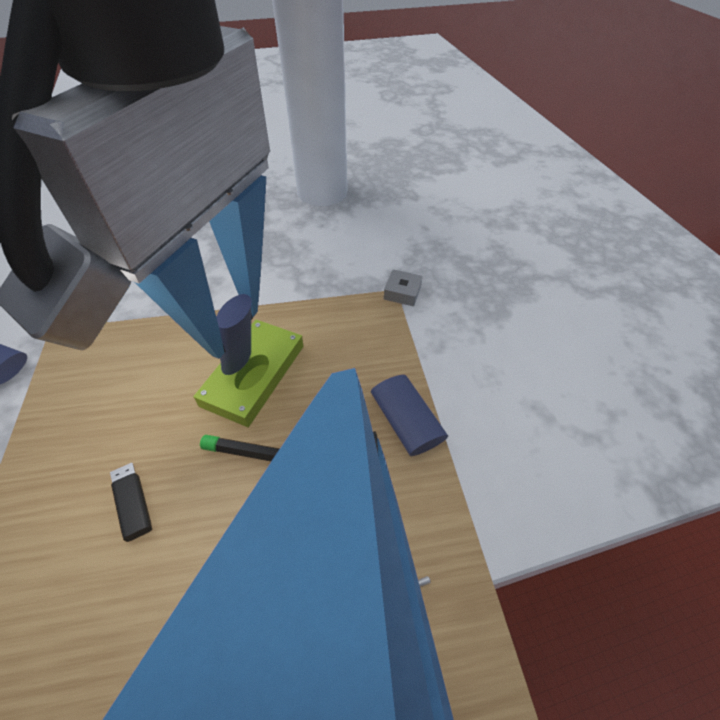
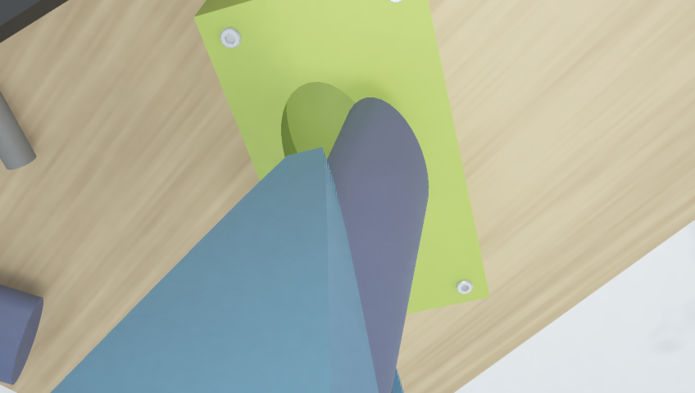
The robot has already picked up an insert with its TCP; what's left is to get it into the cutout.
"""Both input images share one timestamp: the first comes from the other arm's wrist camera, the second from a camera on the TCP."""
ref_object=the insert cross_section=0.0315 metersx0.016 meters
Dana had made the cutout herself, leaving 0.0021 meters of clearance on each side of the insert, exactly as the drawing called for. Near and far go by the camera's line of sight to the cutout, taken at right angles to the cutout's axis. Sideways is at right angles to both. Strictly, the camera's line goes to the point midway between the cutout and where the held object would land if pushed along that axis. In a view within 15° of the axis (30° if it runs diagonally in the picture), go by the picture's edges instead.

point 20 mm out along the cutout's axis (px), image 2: [330, 208]
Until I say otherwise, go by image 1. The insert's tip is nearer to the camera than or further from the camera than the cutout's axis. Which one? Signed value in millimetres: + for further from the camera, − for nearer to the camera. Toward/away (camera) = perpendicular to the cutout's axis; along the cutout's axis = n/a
8.4
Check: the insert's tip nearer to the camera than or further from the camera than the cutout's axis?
further
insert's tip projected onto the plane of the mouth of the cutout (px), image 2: [384, 146]
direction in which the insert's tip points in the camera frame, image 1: [-0.21, 0.53, 0.82]
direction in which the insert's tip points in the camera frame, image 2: [0.21, -0.56, 0.80]
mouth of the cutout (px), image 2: [333, 158]
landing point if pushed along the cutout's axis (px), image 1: [239, 366]
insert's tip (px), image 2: [386, 168]
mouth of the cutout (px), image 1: [251, 371]
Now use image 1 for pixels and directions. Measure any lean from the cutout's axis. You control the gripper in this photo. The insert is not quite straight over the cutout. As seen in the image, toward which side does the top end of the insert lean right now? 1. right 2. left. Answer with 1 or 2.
1
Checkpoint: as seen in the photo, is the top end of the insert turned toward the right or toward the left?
right
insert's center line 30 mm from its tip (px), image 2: [356, 265]
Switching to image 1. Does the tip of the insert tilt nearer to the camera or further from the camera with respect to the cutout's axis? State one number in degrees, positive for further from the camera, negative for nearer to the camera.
9
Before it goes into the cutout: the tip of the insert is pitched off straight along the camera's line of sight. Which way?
Away from the lens
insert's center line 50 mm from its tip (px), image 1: [234, 317]
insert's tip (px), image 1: [236, 358]
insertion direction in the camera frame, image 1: [-0.01, 0.62, 0.79]
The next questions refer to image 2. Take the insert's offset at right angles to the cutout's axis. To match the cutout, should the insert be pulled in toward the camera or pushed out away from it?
Pushed out
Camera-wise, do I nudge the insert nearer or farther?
farther
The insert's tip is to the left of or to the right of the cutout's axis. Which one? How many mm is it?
right, 11.0 mm
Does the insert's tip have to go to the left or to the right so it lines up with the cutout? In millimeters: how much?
left, 11.0 mm
